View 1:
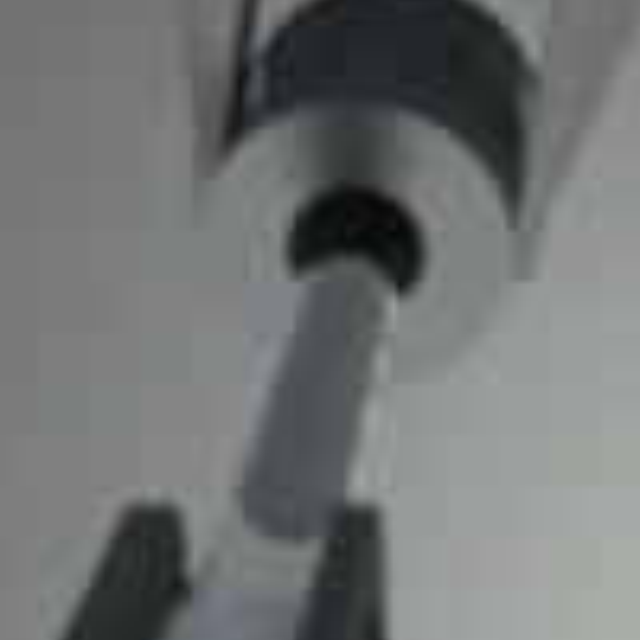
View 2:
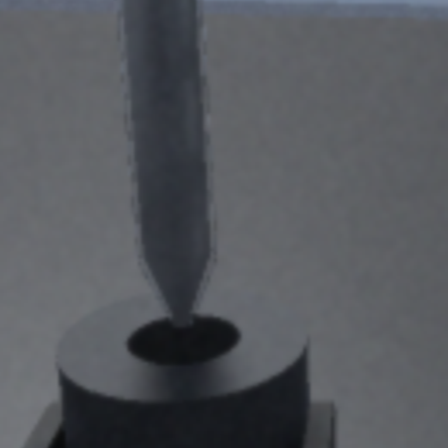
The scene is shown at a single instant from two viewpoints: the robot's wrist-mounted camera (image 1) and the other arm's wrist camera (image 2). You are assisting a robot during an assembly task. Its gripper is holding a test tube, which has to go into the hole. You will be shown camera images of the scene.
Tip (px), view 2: (182, 323)
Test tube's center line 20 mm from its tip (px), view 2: (169, 140)
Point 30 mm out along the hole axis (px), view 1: (305, 423)
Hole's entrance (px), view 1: (355, 251)
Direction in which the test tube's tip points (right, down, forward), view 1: [0.01, -0.34, 0.94]
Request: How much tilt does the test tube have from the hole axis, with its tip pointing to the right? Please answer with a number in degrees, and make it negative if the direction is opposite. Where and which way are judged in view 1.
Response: 0
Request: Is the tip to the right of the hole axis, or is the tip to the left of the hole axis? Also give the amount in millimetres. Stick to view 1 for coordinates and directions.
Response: 0 mm
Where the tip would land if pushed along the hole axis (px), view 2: (183, 334)
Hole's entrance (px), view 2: (184, 338)
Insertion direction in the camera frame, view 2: [0.00, 0.94, 0.35]
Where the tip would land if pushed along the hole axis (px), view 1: (357, 263)
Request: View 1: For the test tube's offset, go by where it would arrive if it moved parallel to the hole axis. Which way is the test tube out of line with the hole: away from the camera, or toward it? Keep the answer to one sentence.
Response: It is out of line away from the camera.
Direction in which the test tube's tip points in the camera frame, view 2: [0.00, 0.94, 0.35]
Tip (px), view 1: (355, 269)
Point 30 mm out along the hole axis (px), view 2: (164, 55)
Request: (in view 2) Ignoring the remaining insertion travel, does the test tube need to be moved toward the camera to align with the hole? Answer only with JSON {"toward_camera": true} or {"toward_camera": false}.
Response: {"toward_camera": true}
